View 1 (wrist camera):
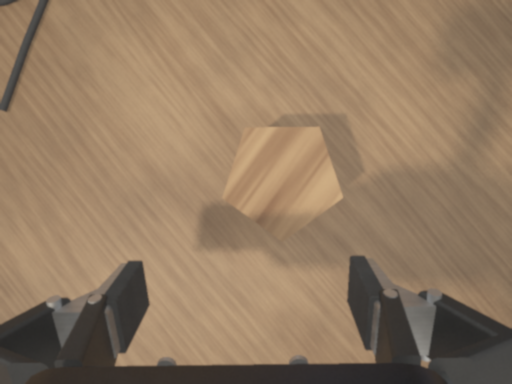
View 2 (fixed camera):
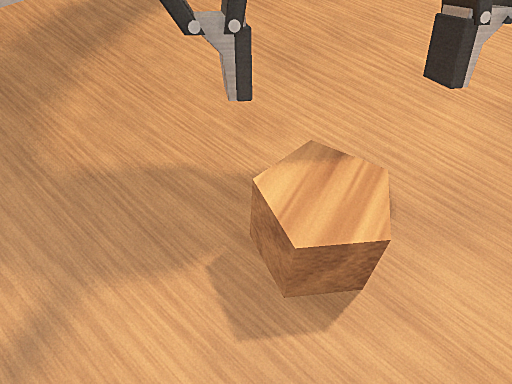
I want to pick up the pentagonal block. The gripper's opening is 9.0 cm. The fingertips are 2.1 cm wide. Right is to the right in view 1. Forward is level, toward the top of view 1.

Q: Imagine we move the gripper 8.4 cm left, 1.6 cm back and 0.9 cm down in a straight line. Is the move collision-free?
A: Yes
